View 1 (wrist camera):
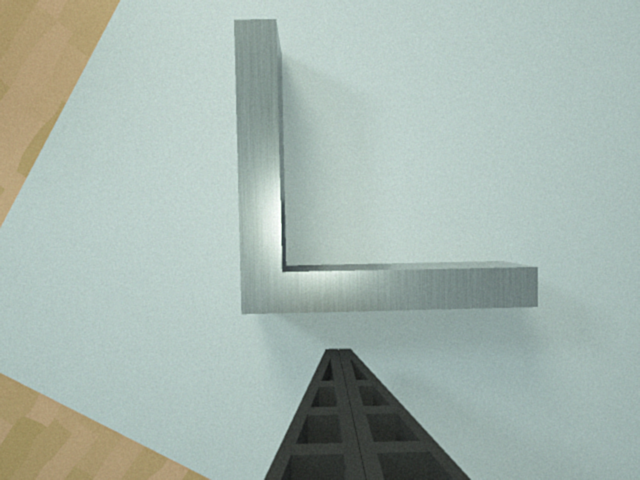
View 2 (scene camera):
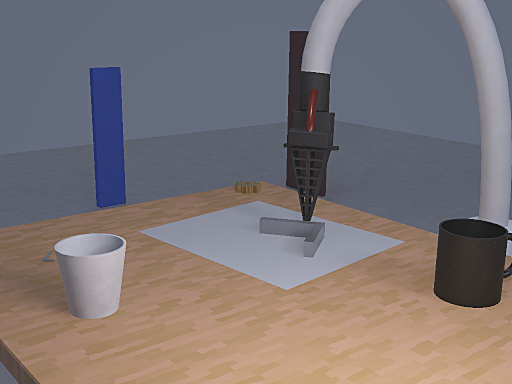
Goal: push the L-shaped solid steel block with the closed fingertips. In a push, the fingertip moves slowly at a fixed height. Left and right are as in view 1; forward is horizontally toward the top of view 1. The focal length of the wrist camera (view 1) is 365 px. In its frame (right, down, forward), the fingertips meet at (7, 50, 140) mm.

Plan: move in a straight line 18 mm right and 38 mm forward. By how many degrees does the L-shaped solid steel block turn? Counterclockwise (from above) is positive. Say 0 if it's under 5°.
13
